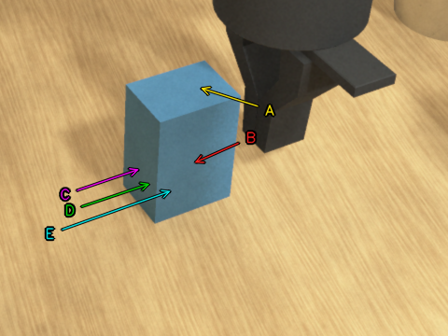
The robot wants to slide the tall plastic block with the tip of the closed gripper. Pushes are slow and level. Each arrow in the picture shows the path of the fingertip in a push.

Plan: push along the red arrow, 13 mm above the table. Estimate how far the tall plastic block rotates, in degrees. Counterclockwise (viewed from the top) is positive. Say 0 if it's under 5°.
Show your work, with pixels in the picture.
The push goes from [238, 143] to [195, 162].
In the picture, it goes mostly left.
The center of mass is at [179, 142]. Projected to the push's height, it's at [177, 170].
The push's line passes through the center of mass.
Pushing left, through the center of mass, slides it with almost no turn.
Answer: 0
